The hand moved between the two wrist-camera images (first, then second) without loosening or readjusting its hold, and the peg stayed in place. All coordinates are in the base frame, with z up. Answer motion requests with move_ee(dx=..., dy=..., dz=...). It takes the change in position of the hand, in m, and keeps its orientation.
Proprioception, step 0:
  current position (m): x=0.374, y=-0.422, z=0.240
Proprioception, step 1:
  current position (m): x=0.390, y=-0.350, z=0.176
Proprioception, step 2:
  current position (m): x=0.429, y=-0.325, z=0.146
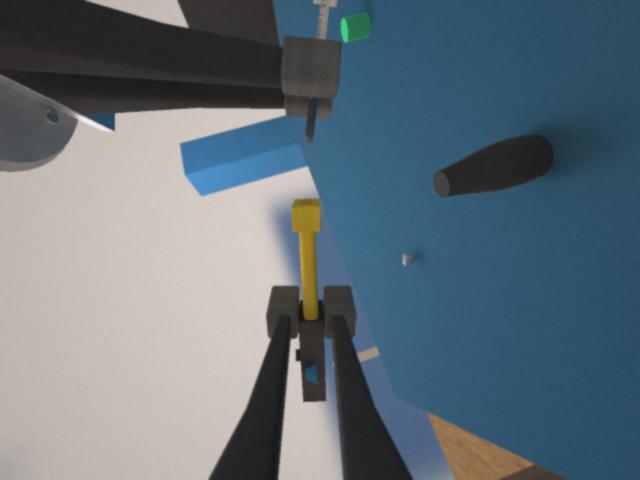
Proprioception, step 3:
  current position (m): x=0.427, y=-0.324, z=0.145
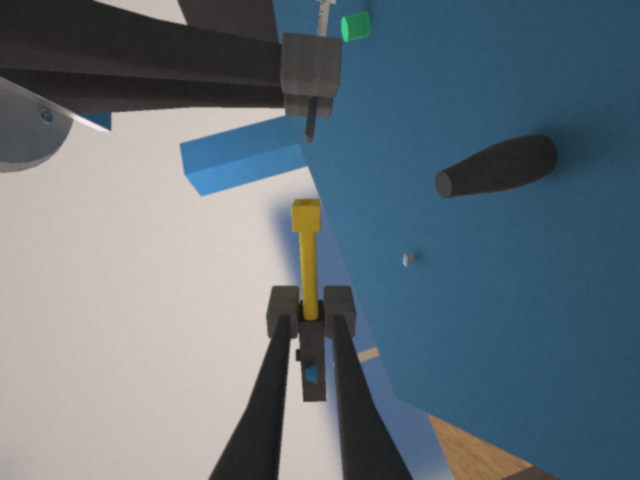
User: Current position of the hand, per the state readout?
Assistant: x=0.427, y=-0.324, z=0.145
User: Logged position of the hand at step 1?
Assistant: x=0.390, y=-0.350, z=0.176
